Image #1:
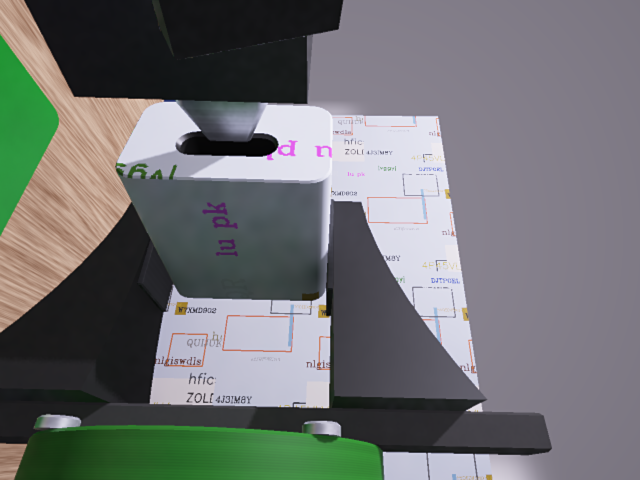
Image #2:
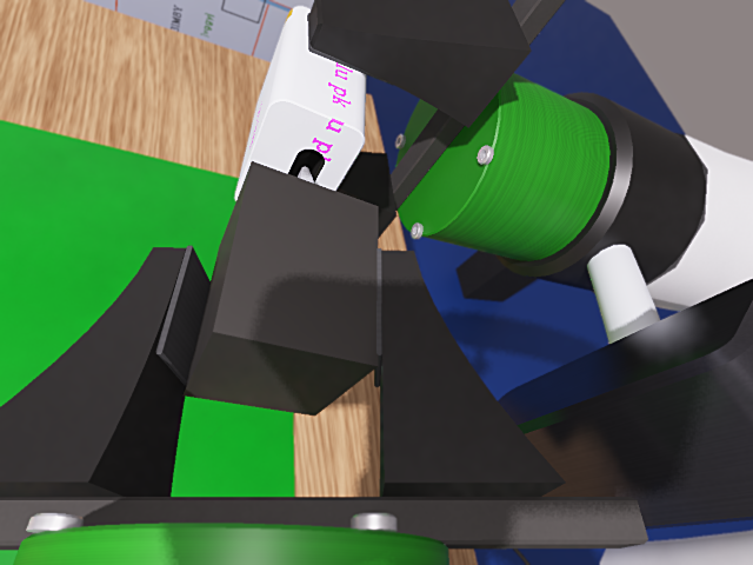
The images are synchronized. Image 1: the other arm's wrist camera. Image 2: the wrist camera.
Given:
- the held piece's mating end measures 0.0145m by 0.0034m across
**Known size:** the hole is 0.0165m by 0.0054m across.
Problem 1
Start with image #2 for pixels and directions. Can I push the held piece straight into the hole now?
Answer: Yes. It's lined up and straight, so guide it straight in.
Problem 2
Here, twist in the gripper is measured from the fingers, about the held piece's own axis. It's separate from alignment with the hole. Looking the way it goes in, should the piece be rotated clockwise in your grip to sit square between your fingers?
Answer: No
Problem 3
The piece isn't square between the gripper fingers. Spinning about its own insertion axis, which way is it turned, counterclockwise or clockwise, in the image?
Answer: clockwise
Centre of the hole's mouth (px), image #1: [227, 143]
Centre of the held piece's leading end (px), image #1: [229, 138]
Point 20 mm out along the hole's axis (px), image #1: [202, 21]
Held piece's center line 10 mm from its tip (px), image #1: [218, 83]
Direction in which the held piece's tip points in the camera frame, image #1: [-0.02, 0.63, 0.78]
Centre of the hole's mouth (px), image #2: [302, 176]
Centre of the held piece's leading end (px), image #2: [301, 177]
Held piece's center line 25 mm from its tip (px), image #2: [289, 264]
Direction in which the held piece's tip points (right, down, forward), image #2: [0.00, -0.83, 0.56]
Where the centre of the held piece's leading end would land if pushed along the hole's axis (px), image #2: [301, 174]
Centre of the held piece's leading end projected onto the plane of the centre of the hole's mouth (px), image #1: [230, 142]
